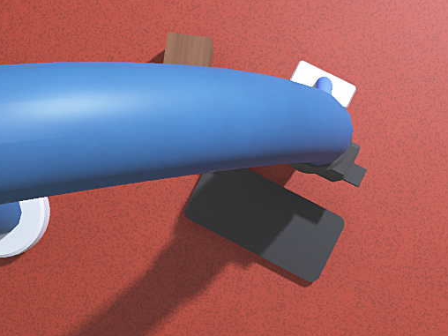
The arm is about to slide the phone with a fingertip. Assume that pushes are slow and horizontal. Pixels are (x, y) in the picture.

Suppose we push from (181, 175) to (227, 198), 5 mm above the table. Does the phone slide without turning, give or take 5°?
Yes
